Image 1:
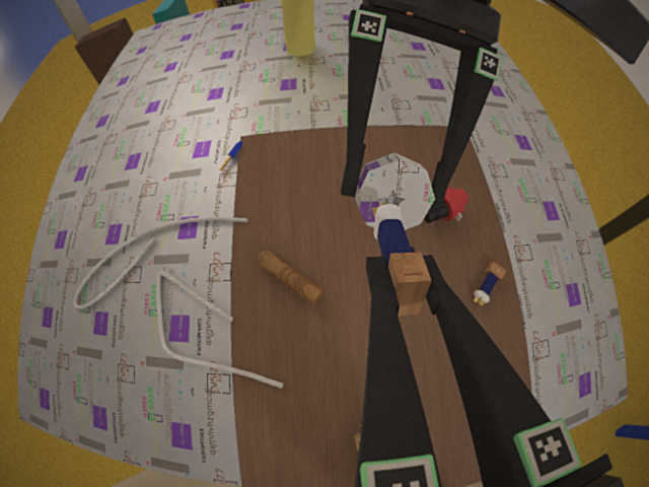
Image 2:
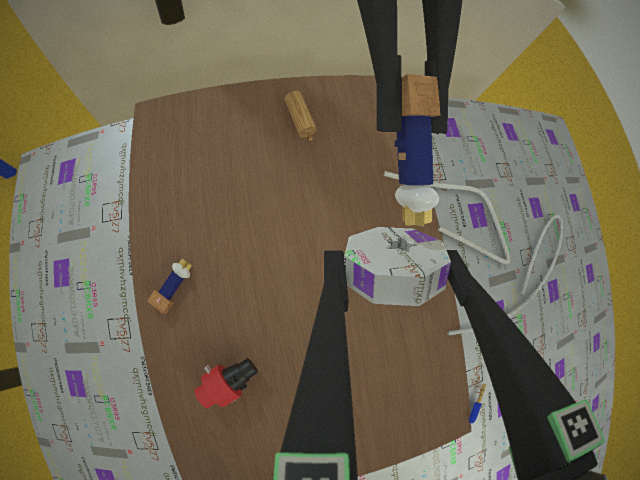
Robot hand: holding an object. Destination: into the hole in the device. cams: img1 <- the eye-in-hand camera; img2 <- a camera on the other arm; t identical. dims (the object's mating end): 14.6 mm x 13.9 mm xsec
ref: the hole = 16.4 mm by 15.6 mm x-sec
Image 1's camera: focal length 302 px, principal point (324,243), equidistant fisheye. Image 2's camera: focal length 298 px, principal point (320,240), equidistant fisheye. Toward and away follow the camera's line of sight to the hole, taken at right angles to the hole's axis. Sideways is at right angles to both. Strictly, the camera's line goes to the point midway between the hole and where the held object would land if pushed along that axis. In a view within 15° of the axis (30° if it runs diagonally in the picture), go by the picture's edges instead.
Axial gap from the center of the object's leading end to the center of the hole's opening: 9.9 mm
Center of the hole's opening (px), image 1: (392,203)
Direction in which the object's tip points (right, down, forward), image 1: [-0.03, -0.67, 0.74]
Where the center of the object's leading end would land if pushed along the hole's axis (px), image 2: (414,241)
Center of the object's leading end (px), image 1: (383,210)
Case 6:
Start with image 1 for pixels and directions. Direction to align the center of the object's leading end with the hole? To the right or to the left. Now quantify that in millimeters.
6.9 mm right
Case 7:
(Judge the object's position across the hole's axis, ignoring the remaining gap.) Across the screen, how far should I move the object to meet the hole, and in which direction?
6.9 mm to the right
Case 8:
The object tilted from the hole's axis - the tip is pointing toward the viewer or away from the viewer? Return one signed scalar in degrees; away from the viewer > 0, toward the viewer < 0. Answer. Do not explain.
-8
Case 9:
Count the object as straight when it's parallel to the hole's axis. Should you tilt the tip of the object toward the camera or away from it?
away
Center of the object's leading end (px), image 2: (416,223)
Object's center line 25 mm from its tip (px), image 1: (391,237)
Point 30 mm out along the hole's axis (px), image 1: (403,226)
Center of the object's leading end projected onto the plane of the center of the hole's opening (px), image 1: (380,203)
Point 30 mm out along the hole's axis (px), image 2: (405,182)
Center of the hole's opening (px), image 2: (400,243)
